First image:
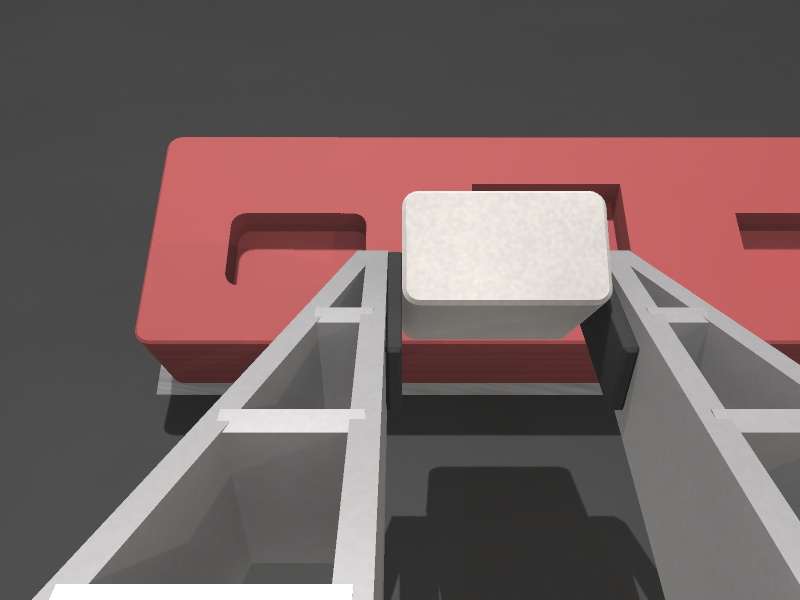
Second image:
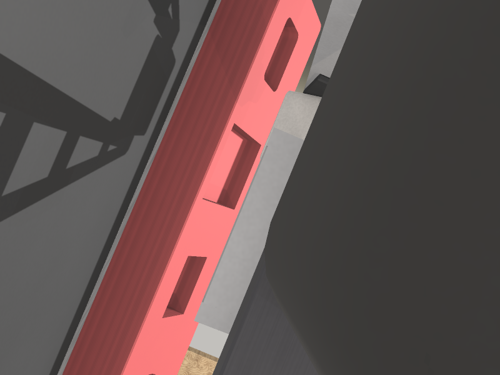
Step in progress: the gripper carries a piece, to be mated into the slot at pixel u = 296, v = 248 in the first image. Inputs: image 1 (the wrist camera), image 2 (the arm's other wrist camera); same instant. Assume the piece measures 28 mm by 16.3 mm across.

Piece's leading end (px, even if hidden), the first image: (484, 293)
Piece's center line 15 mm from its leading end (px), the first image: (496, 267)
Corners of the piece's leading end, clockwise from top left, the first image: (405, 250), (561, 250), (566, 337), (405, 337)
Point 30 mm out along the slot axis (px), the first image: (273, 163)
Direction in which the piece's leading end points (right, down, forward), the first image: [0.00, 0.25, 0.97]
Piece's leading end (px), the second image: (282, 132)
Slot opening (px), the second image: (281, 55)
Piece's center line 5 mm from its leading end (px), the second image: (293, 135)
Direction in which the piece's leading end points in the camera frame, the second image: [-0.77, -0.30, 0.56]
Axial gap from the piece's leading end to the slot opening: 23 mm
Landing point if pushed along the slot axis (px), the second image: (231, 115)
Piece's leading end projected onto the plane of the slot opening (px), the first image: (471, 342)
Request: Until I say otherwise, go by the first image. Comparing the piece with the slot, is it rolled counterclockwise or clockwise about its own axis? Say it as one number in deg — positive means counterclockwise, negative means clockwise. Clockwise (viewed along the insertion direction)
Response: 0
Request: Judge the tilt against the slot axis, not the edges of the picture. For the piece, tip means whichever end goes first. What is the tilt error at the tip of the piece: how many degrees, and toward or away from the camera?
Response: 11° away from the camera
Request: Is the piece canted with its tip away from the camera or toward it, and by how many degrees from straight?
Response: Tip away from the camera, 11°
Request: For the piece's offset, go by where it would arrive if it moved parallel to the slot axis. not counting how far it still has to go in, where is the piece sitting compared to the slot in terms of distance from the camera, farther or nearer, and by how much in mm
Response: nearer, 24 mm
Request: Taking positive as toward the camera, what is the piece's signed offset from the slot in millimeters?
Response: +24 mm
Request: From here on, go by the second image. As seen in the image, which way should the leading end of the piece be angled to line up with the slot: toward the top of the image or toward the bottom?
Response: top
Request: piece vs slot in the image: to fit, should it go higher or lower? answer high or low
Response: high
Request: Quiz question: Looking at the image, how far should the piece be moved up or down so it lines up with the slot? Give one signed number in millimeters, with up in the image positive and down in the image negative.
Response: +29 mm
